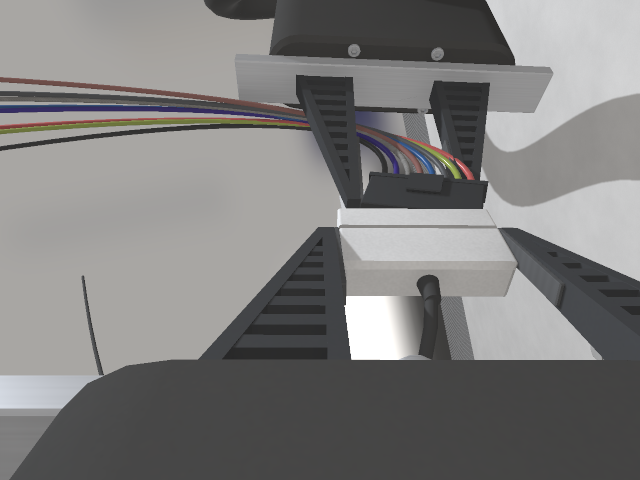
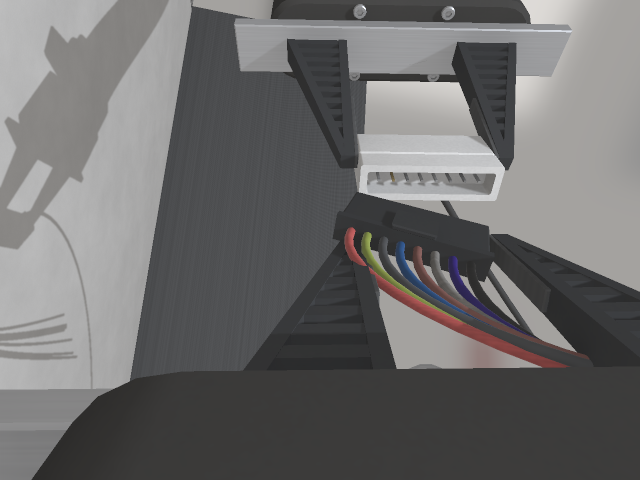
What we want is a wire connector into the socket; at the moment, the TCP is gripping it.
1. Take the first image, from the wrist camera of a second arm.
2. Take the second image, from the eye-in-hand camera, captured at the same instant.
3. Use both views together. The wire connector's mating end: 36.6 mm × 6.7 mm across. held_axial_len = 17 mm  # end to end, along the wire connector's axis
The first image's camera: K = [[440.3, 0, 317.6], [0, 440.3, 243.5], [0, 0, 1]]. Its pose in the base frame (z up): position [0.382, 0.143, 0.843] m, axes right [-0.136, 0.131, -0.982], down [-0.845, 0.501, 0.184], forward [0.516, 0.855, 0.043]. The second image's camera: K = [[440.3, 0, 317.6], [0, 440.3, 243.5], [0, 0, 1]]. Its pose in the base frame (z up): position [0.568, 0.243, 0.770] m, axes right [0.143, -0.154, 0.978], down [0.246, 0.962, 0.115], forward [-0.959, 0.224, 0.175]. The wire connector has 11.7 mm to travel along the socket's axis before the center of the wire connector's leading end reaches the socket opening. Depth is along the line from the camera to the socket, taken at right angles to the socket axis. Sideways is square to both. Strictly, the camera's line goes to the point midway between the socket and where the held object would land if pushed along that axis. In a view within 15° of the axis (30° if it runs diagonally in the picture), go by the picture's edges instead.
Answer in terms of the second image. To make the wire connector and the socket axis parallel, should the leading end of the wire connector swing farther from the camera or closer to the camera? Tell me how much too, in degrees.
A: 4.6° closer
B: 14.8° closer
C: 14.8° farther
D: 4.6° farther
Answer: B
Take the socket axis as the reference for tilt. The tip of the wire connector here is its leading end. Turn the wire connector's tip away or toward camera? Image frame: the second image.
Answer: toward
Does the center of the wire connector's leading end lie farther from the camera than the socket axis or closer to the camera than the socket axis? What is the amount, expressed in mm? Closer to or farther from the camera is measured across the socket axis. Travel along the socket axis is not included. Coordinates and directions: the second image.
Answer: farther, 1.9 mm
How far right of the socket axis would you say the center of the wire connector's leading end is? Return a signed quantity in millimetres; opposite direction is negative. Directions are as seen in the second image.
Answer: -6.6
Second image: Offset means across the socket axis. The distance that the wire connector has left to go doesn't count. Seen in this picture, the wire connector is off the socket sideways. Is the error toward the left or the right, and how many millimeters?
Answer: Toward the left, 6.6 mm
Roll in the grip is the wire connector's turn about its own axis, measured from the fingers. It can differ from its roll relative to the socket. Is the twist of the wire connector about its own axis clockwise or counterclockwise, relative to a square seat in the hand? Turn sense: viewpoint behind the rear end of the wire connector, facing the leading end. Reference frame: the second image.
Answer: clockwise
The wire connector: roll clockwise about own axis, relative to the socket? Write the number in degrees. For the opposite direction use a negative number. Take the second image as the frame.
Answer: 6.2
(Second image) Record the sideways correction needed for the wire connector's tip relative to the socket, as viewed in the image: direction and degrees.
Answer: Left, 13.2°
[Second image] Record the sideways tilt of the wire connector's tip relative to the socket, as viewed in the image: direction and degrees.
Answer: Right, 13.2°
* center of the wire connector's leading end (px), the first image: [418, 216]
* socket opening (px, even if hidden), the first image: [410, 225]
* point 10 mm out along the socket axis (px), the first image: [404, 206]
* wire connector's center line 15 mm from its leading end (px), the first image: [425, 188]
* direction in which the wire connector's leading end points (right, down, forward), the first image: [-0.31, 0.66, -0.68]
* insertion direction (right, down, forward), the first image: [0.00, 0.60, -0.80]
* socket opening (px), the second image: [430, 183]
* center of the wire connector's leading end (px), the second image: [417, 218]
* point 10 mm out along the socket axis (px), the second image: [438, 201]
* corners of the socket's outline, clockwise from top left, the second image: [367, 171], [496, 173], [490, 194], [366, 193]
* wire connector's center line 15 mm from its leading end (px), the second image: [410, 243]
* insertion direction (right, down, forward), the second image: [0.00, -0.59, 0.81]
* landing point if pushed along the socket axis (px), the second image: [410, 197]
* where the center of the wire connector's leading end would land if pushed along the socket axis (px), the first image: [425, 239]
